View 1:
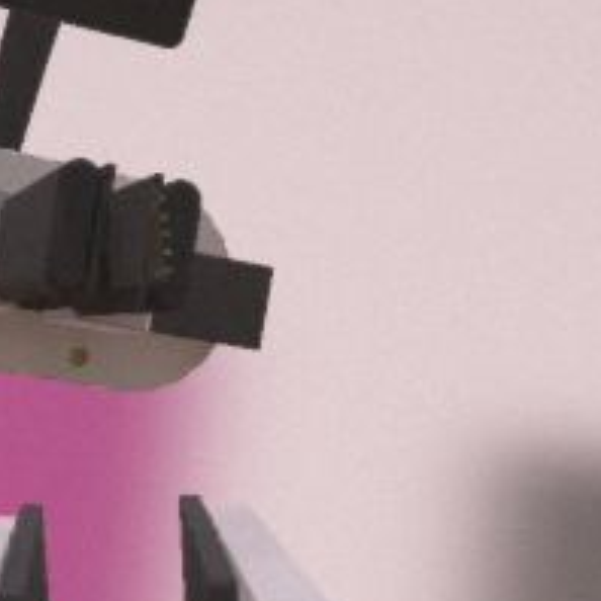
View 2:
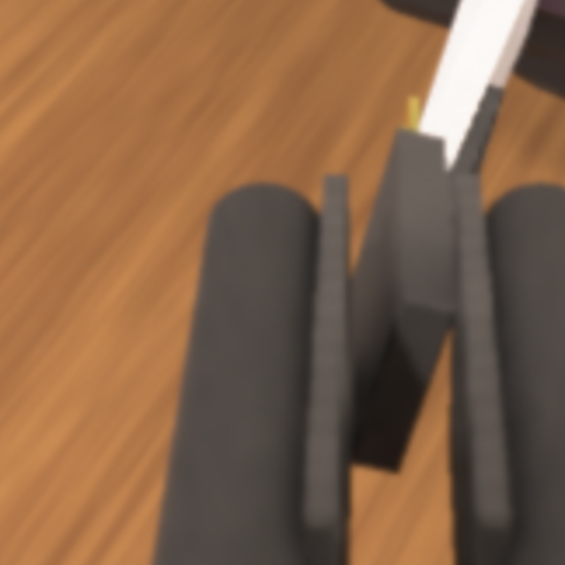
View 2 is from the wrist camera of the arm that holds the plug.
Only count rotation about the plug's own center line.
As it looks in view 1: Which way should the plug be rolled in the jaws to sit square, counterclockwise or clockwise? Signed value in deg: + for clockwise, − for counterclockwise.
15
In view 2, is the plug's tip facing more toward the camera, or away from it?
Away
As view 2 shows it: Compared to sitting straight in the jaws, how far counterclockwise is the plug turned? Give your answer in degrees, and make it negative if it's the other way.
-15
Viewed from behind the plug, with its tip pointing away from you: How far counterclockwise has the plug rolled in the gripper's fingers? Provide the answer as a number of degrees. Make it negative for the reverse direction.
-15
